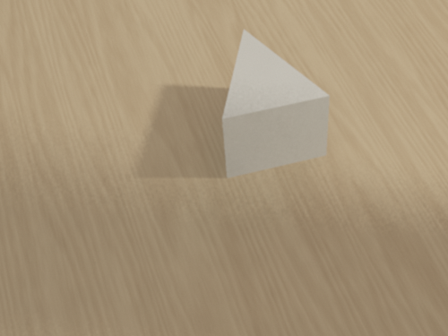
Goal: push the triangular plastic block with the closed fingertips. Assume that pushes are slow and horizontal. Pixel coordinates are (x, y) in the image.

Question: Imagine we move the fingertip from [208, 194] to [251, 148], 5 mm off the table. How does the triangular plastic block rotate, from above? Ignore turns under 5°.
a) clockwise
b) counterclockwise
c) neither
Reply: c
